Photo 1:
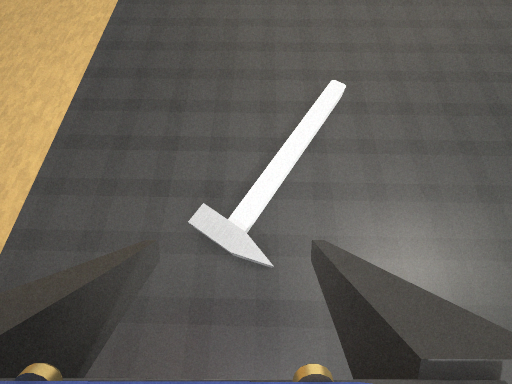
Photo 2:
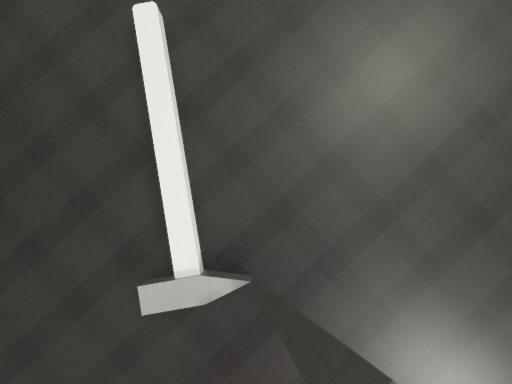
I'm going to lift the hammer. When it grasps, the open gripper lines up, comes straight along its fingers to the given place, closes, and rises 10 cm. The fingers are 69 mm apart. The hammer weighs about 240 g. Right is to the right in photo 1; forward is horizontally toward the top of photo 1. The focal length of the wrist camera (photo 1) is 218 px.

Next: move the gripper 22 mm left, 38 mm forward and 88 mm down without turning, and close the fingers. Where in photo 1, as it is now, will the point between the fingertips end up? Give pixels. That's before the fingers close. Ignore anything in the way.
(221, 220)

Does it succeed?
Yes.

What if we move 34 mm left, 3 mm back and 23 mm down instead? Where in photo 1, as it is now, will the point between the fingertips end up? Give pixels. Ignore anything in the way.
(176, 262)

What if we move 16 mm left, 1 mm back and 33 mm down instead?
(212, 260)

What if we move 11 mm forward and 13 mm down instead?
(238, 232)
